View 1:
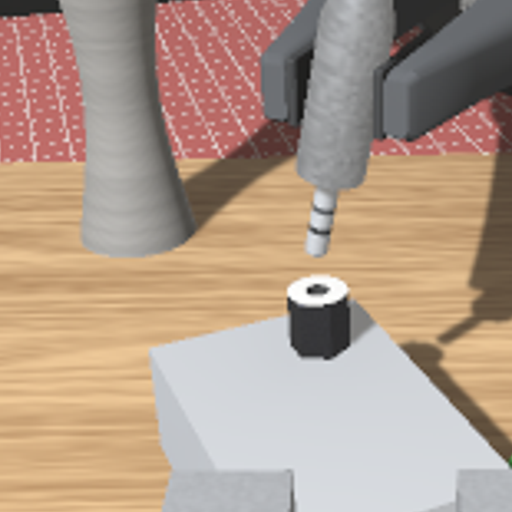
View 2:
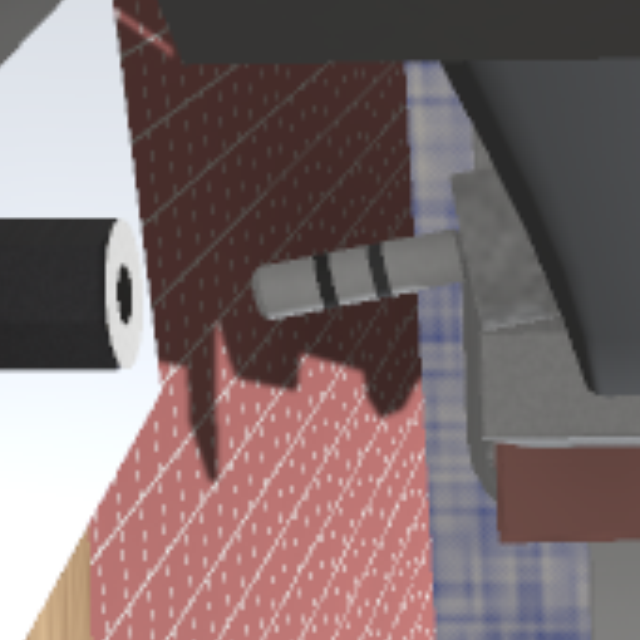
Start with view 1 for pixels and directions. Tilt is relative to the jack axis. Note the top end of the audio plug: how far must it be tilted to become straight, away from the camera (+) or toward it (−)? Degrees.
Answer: 5°

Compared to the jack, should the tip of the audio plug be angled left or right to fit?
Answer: Right.

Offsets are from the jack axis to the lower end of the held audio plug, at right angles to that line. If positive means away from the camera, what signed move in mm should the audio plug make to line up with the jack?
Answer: +2.7 mm

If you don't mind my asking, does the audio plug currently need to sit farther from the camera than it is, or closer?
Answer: farther

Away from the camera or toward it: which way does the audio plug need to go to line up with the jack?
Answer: away
